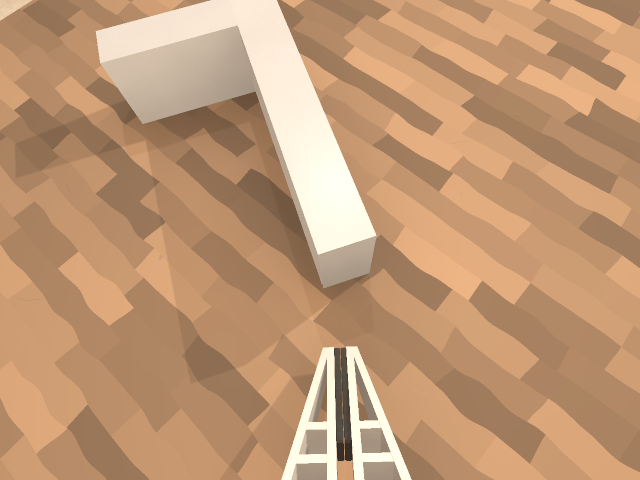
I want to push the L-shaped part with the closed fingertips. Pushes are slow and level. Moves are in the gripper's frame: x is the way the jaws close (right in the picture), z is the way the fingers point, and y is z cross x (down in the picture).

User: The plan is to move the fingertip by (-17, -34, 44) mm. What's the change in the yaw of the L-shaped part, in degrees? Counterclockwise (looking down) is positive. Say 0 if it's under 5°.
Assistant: 0

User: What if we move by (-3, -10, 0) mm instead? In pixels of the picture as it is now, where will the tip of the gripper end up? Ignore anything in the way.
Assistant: (329, 334)
